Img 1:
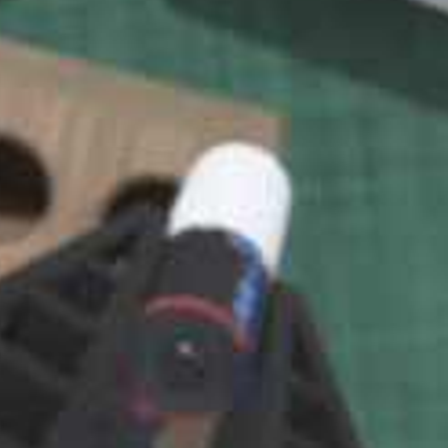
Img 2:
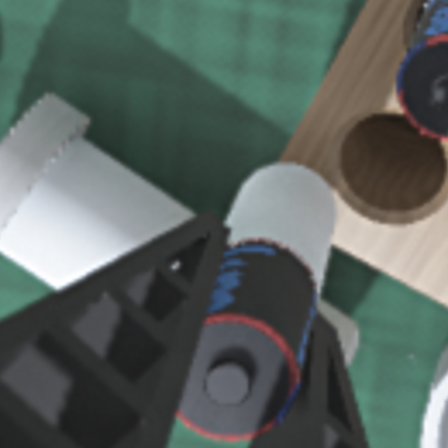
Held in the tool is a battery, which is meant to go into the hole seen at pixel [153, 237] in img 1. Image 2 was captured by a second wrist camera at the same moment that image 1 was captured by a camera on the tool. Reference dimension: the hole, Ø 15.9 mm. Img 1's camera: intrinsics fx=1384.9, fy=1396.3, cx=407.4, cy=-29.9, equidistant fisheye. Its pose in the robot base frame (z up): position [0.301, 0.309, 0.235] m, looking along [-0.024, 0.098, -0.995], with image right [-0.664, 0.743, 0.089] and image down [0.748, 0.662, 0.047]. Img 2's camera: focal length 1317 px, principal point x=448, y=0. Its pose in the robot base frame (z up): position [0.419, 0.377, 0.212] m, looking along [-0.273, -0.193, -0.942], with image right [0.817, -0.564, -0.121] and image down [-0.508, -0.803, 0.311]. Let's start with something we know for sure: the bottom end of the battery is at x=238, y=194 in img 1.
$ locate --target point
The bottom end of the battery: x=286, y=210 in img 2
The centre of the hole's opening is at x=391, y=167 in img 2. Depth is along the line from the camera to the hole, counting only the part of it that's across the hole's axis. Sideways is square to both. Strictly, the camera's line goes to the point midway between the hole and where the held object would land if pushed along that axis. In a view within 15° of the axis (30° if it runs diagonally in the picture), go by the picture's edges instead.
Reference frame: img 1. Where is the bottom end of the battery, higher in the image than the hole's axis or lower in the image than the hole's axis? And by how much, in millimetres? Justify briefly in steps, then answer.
Tip at x=238, y=194, hole at x=153, y=237
Gap along the axis ≈ 6.7 mm
Pushed straight in, it lands at x=239, y=184
Its miss has a component of 52.5 px toward the top of the picture
Scale that way ≈ 6.92 px/mm
Offset = 52.5 / 6.92 = 7.6 mm
Final answer: Higher, 7.6 mm

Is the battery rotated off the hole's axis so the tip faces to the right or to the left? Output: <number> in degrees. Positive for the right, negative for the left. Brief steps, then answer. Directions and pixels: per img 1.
Tip at x=238, y=194
50 mm back along its center line: x=182, y=362
If it were straight, that would be at x=223, y=296
The difference has a component of 43.1 px to the left
At about 9.77 px/mm, that's 43.1 / 9.77 = 4.4 mm
Its back end leans asin(4.4 / 50) = 5° that way, so its tip points to the right
Final answer: +5

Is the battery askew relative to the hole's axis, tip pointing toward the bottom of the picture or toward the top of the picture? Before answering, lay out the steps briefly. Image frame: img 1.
Tip at x=238, y=194
50 mm back along its center line: x=182, y=362
If it were straight, that would be at x=223, y=296
The difference has a component of 69.1 px toward the bottom of the picture
At about 9.35 px/mm, that's 69.1 / 9.35 = 7.4 mm
Its back end leans asin(7.4 / 50) = 9° that way, so its tip points toward the top of the picture
Final answer: Up
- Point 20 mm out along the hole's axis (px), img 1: x=139, y=273
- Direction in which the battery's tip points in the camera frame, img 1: [0.00, -0.19, 0.98]
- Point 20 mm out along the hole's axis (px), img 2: x=366, y=233
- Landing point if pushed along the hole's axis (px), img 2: x=297, y=189
